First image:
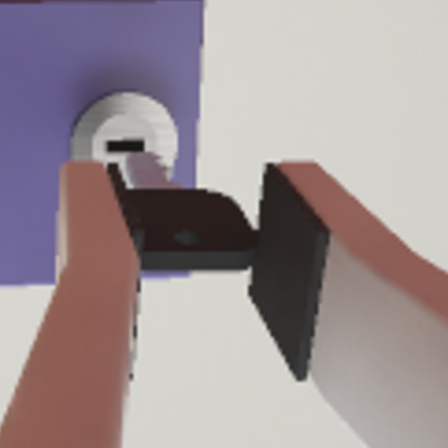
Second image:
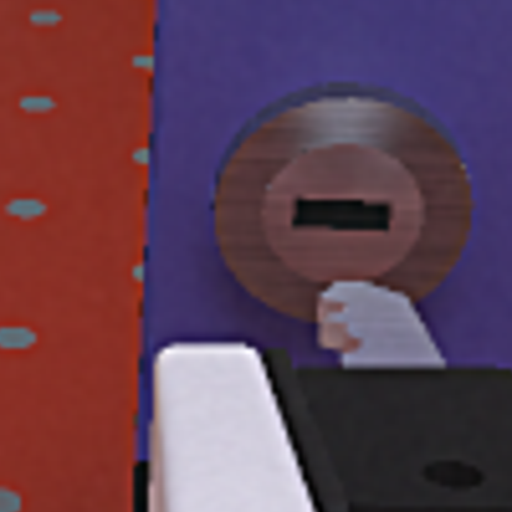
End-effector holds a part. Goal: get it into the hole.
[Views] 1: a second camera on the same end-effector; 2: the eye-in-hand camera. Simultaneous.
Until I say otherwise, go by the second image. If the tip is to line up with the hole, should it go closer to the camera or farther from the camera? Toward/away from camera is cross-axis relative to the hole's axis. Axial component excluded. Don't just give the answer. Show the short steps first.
The second image: tip at (349, 296), hole at (342, 214)
The first image: tip at (143, 156), hole at (125, 146)
Let g be the gap along the axis, d the offset away from the second image's camera, and s the offset to the right in the second image
s ≈ -0.2 mm
In the second image it looks 6.8 mm out along the axis: 0.47 g + 0.88 d = 6.8
In the first image it looks 3.9 mm out along the axis: 0.37 g - 0.73 d - 0.57 s = 3.9
Solving: g = 12.4 mm, d = 1.1 mm
Answer: closer
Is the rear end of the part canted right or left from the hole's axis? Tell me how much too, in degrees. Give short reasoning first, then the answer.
Tip at (349, 296)
30 mm back along its center line: (431, 458)
If it were straight, that would be at (376, 510)
The difference has a component of 60.6 px right
At about 14.77 px/mm, that's 60.6 / 14.77 = 4.1 mm
Its rear end leans asin(4.1 / 30) = 8° that way, so its tip points left
Answer: 8 deg right
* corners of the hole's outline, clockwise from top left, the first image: (105, 140), (145, 138), (144, 152), (104, 154)
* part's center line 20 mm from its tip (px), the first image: (165, 202)
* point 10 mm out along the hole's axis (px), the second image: (349, 270)
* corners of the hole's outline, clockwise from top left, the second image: (294, 197), (392, 202), (389, 231), (292, 227)
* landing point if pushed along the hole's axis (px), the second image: (341, 225)
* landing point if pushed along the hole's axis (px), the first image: (125, 141)
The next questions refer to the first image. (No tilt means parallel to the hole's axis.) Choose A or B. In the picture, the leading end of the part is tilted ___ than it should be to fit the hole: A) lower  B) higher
B
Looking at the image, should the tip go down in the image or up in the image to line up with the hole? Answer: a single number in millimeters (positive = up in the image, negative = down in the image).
-1.1
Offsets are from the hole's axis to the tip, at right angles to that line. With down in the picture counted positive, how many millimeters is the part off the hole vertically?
-1.1 mm
